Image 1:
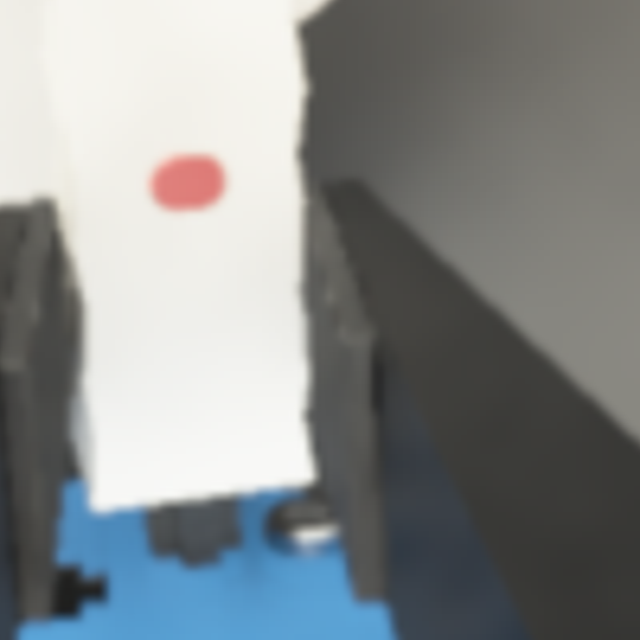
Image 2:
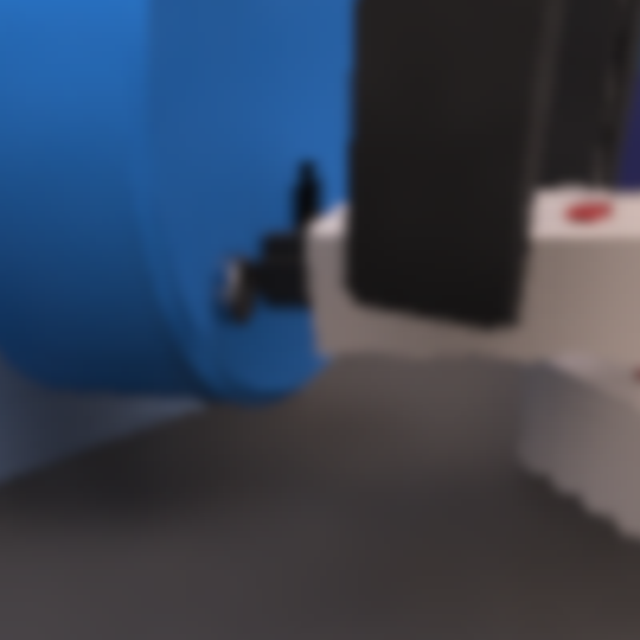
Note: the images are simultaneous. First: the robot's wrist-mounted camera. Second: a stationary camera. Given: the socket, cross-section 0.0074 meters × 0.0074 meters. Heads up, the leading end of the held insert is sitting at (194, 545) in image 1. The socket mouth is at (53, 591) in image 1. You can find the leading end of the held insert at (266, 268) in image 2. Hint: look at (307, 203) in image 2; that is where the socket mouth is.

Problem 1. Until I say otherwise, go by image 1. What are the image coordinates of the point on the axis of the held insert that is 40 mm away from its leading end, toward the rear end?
(167, 43)
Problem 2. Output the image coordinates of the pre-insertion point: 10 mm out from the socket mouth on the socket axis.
(41, 471)
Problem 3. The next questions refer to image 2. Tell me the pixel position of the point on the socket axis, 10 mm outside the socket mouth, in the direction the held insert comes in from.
(405, 209)
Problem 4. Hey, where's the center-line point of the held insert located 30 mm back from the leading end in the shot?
(572, 274)
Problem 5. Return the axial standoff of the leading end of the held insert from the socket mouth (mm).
0.3 mm
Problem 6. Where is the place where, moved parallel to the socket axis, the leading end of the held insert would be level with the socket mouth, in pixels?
(263, 268)
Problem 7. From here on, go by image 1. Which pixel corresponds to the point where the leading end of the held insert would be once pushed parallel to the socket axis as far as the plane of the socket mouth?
(194, 548)
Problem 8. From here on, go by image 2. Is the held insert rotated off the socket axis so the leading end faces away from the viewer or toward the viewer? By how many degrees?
away, 1.0°
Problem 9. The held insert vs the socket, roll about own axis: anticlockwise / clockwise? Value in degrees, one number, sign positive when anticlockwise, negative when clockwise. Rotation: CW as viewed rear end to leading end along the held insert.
8.8
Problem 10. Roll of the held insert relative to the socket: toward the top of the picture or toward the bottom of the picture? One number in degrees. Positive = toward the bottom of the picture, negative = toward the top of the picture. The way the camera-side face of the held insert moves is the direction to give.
8.8
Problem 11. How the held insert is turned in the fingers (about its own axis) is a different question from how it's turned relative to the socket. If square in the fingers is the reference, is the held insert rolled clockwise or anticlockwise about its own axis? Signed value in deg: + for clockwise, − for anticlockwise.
-8.7
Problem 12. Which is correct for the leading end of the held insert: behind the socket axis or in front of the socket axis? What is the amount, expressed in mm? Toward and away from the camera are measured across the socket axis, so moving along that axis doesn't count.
in front, 9.8 mm
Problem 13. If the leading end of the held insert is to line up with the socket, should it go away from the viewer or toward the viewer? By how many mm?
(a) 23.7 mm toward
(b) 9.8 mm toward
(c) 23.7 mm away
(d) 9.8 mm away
d
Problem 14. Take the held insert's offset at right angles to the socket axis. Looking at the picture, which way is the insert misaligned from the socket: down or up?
Down
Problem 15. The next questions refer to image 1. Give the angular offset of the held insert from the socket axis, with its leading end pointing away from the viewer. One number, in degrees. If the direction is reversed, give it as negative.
2.8
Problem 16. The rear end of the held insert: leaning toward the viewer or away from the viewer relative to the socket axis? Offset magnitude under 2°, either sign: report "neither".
toward
